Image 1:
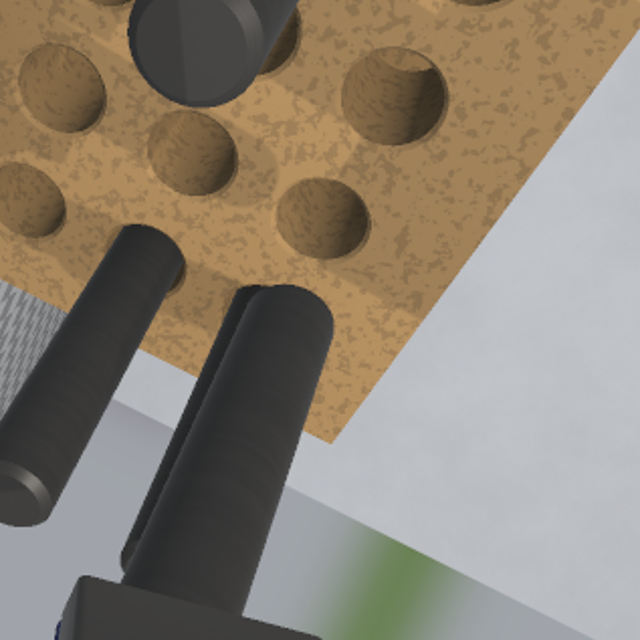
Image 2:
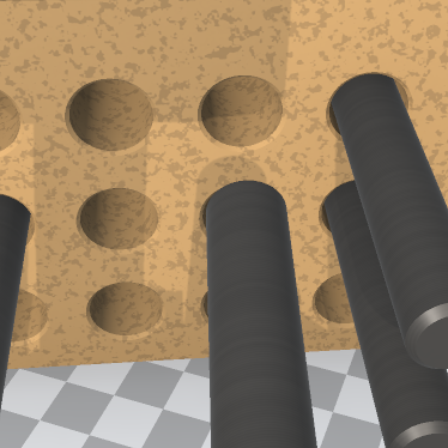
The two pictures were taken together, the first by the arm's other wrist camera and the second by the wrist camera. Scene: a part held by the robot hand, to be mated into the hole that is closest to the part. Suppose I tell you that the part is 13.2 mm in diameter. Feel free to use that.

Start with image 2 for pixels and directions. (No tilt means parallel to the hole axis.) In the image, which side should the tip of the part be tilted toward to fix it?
Left
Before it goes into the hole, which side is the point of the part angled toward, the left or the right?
It's angled toward the right.
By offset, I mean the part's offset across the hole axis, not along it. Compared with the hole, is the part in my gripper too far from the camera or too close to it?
It's too close to the camera.
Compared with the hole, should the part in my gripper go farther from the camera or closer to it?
It should go farther from the camera.
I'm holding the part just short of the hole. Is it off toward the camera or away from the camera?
It's off toward the camera.
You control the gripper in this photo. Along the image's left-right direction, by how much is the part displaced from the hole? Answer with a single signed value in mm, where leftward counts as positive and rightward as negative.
+1.8 mm
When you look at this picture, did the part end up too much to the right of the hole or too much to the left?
left
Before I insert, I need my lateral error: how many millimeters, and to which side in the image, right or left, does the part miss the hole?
1.8 mm, left
